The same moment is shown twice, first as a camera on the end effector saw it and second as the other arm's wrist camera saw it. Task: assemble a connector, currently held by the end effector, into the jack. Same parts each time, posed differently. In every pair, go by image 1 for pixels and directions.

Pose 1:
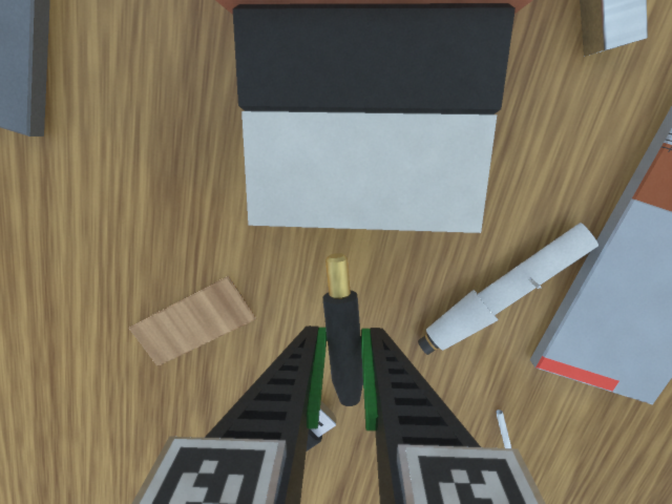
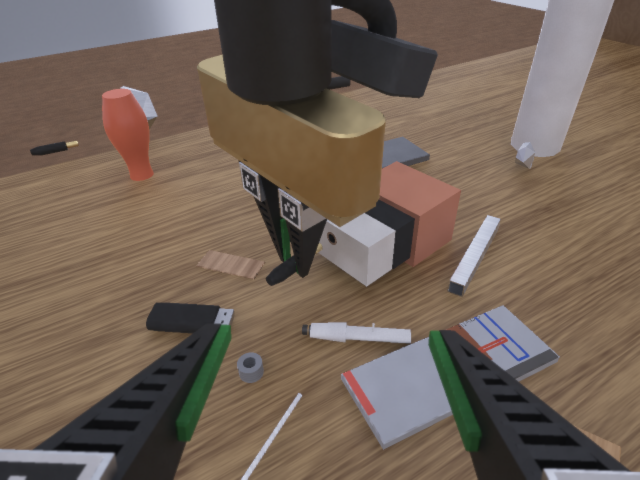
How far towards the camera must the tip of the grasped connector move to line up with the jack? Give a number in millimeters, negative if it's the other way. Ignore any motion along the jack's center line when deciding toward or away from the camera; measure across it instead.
0.0
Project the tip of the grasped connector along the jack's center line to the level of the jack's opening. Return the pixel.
(336, 216)
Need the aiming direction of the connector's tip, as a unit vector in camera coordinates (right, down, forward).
[-0.09, -0.95, -0.30]

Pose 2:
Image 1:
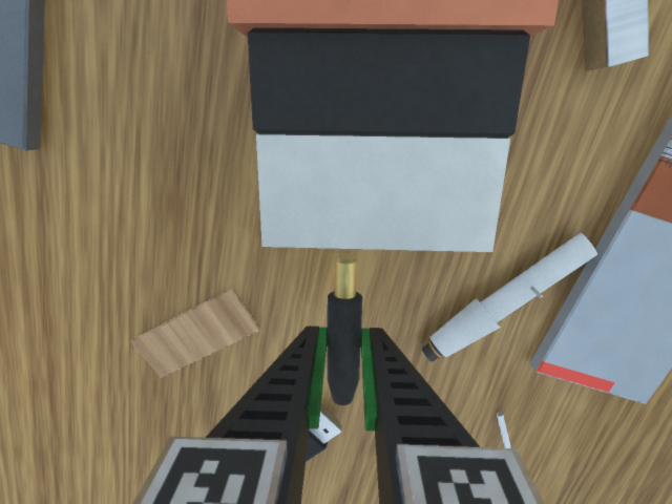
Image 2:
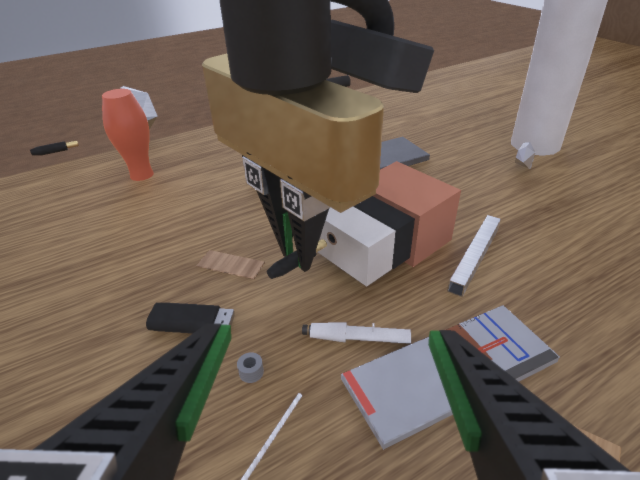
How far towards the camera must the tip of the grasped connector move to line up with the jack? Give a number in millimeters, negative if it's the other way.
0.0
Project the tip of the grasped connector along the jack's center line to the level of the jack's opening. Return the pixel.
(346, 233)
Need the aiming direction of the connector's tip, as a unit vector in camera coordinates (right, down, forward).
[0.01, -0.94, -0.33]

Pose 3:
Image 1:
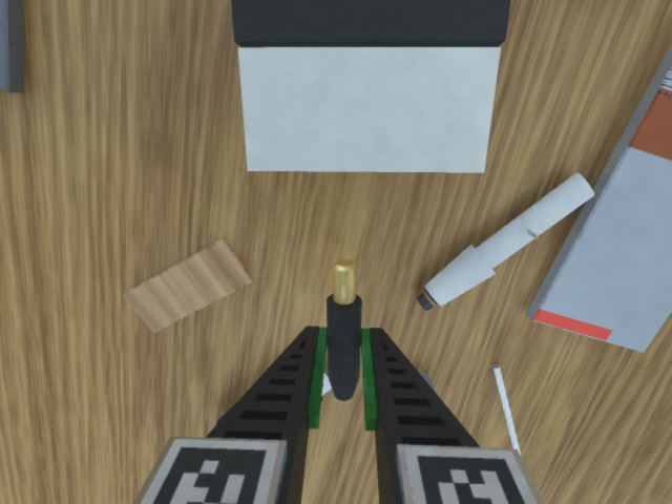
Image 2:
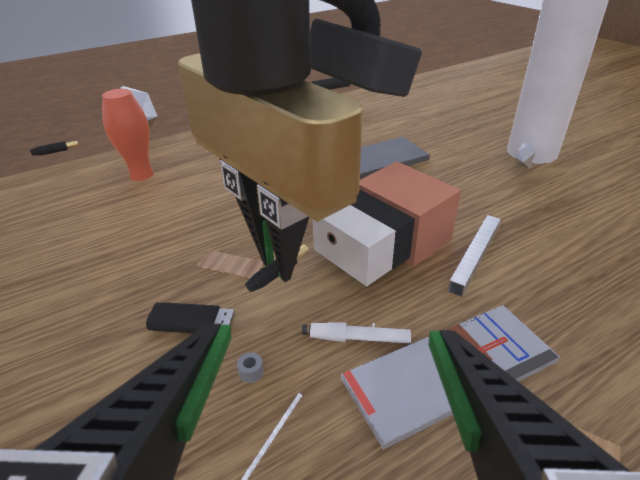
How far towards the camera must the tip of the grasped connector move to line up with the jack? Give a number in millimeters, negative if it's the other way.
-6.6
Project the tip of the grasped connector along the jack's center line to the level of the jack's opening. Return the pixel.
(345, 168)
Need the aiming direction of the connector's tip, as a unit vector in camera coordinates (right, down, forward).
[0.00, -0.90, -0.45]

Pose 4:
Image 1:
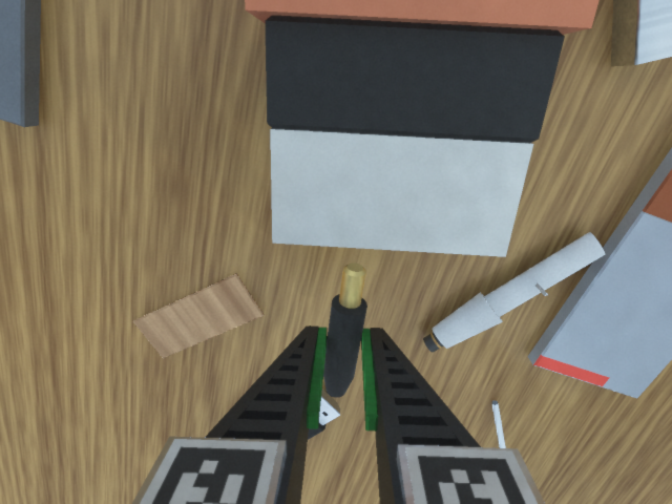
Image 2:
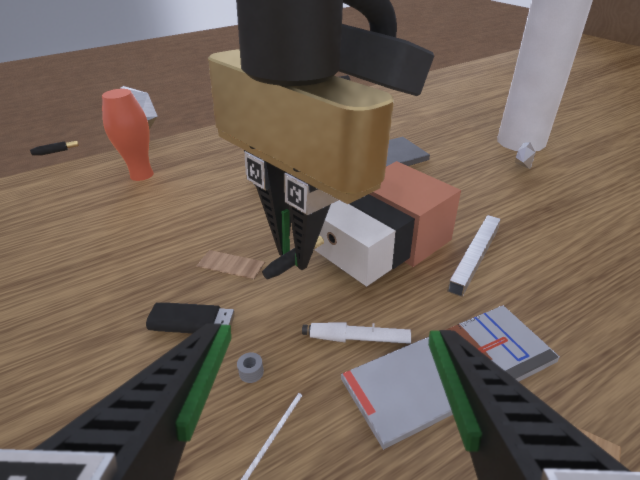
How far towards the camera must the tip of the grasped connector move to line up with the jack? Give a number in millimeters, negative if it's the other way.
-3.8
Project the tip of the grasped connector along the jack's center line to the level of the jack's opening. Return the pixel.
(357, 235)
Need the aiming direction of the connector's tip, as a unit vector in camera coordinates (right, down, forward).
[0.11, -0.86, -0.51]
